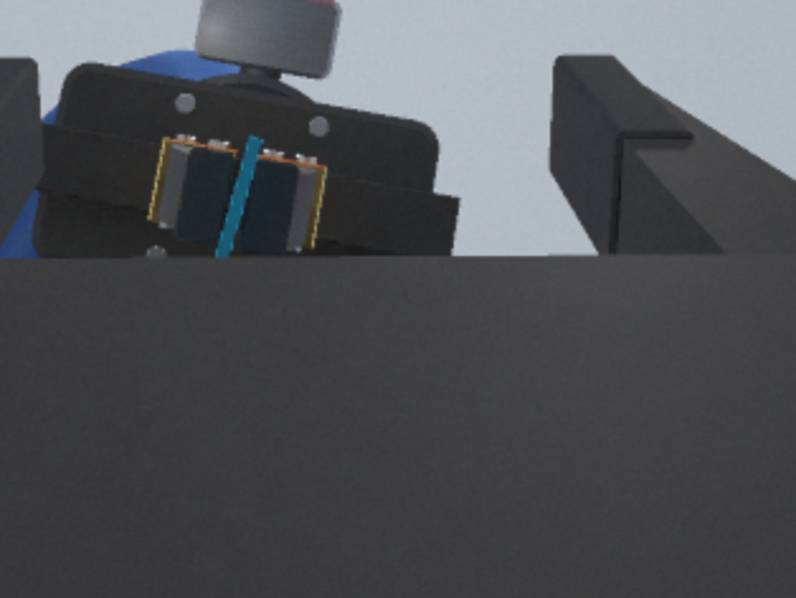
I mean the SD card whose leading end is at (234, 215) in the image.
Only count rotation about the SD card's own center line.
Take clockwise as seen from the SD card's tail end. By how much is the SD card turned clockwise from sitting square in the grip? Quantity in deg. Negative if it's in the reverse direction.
-6
